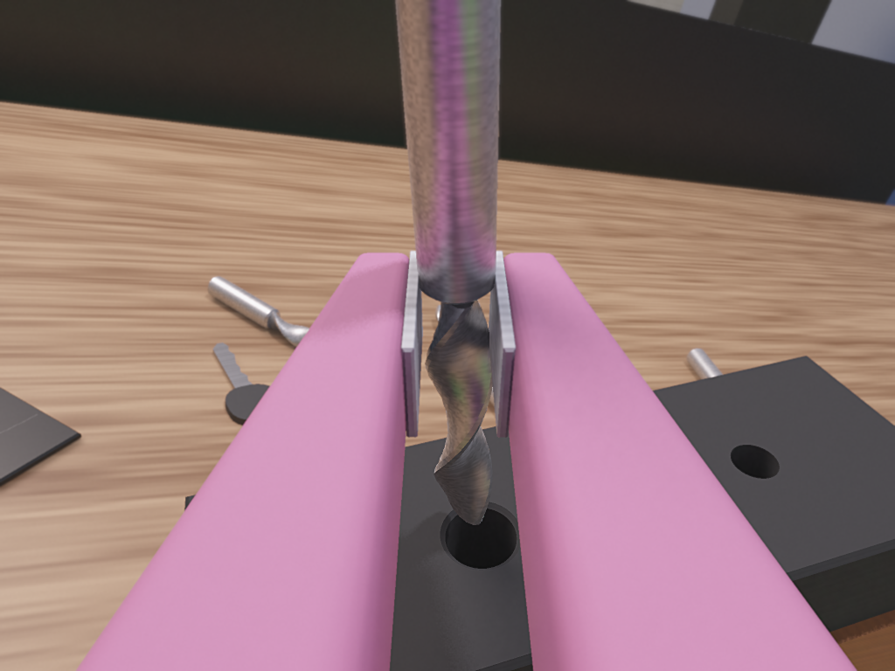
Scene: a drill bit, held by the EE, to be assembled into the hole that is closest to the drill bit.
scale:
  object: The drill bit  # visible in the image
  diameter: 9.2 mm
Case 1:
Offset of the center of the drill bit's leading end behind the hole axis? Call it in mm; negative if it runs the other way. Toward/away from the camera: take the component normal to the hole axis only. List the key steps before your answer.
Leading end at [464, 503], hole at [480, 533]
Gap along the axis ≈ 5.7 mm
Pushed straight in, it lands at [464, 525]
Its miss has a component of 8.1 px away from the viewer
Scale that way ≈ 5.02 px/mm
Offset = 8.1 / 5.02 = 1.6 mm
=> 1.6
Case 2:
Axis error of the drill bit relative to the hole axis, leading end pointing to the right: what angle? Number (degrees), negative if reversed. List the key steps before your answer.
Leading end at [464, 503]
50 mm back along its center line: [455, 237]
If it were straight, that would be at [459, 223]
The difference has a component of 3.7 px to the left
At about 8.79 px/mm, that's 3.7 / 8.79 = 0.4 mm
Its back end leans asin(0.4 / 50) = 0° that way
=> 0
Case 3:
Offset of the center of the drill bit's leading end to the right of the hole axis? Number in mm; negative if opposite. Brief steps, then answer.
Leading end at [464, 503], hole at [480, 533]
Gap along the axis ≈ 5.7 mm
Pushed straight in, it lands at [464, 525]
Its miss has a component of 16.5 px to the left
Scale that way ≈ 5.98 px/mm
Offset = 16.5 / 5.98 = 2.8 mm
=> -2.8
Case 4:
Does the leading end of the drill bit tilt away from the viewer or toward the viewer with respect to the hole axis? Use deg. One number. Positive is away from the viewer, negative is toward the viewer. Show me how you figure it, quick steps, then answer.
If it were straight, the drill bit would be seen about 39° from end-on
It's seen about 35° from end-on
Its back end leans 39 - 35 = 4° toward the viewer, so its leading end points away from the viewer
=> 4
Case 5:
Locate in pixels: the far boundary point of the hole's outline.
[480, 504]
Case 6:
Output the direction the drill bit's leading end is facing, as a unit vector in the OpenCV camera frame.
[0.04, 0.77, 0.64]
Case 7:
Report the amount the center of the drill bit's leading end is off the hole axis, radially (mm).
3.2 mm
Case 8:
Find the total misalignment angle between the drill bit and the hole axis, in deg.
4 degrees
